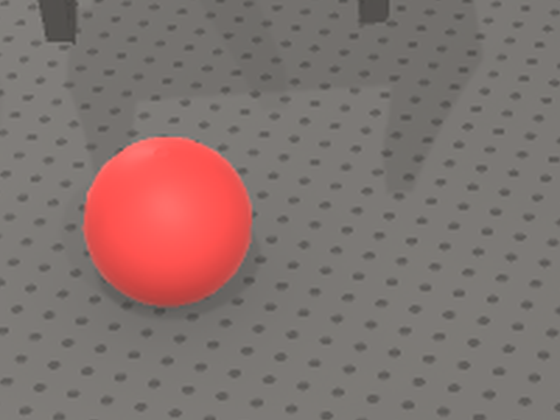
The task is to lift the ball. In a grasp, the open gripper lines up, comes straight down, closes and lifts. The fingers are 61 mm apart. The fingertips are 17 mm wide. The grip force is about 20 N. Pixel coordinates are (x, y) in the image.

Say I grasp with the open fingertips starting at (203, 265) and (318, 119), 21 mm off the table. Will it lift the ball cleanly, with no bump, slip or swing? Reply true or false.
false
